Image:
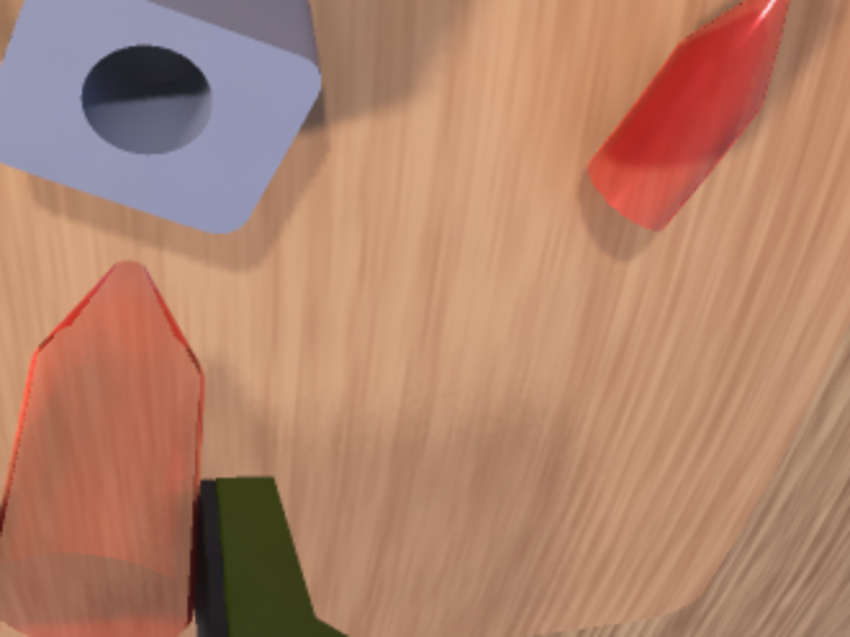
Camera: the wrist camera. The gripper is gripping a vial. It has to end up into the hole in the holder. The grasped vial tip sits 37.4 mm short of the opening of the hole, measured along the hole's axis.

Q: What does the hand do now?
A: It's lined up and straight, so slide it straight in.

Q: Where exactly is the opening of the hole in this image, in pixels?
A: [146, 101]

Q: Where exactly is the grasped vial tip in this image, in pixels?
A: [129, 274]

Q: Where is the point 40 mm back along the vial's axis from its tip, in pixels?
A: [94, 558]

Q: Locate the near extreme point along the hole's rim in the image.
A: [153, 45]

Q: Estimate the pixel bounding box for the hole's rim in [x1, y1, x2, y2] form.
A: [81, 45, 212, 154]

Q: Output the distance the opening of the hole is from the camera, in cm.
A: 15.7 cm

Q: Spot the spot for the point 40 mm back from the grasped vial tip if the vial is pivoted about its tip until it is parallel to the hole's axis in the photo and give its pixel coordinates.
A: [94, 558]

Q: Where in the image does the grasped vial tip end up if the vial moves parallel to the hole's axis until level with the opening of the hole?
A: [148, 103]
